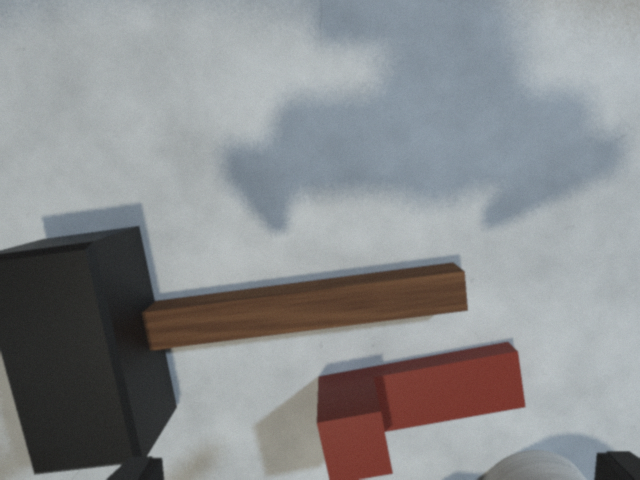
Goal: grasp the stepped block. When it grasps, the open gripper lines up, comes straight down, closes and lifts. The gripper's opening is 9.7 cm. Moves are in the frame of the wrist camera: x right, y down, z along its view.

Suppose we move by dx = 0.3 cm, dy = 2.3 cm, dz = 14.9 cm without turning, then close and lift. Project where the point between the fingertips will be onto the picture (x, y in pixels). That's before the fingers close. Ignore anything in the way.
(347, 374)

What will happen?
A finger catches its edge, and pushes it aside.

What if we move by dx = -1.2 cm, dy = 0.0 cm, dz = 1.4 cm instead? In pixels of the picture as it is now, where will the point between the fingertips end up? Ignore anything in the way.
(322, 445)

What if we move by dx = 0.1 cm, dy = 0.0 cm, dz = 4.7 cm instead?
(362, 399)
